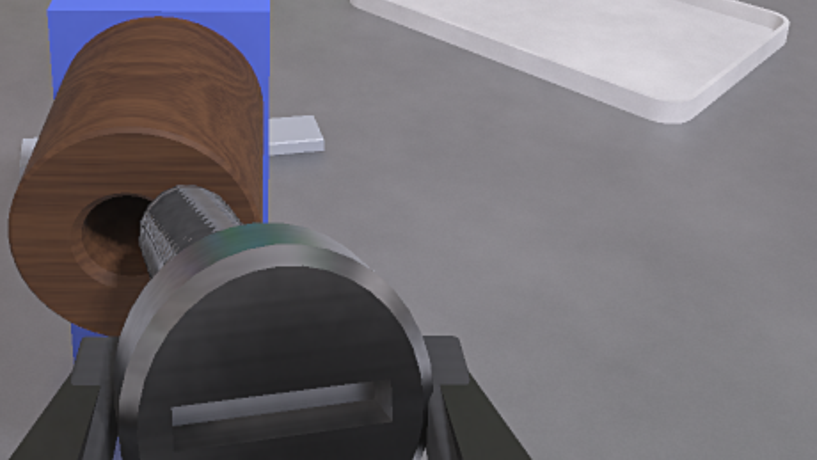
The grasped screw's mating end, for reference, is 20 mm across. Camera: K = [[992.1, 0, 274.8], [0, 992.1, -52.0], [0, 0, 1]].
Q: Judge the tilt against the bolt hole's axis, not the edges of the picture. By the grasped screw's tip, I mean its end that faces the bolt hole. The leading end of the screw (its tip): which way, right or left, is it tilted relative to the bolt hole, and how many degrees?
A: Left, 8°

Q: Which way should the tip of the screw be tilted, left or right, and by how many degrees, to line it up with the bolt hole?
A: Right, 8 degrees

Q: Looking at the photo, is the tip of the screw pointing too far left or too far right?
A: It's pointing too far left.

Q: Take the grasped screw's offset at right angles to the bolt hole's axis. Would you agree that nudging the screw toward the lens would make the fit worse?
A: Yes

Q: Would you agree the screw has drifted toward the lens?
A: Yes

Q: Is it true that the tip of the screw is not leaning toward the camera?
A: Yes

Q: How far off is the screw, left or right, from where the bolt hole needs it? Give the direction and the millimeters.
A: 12 mm right
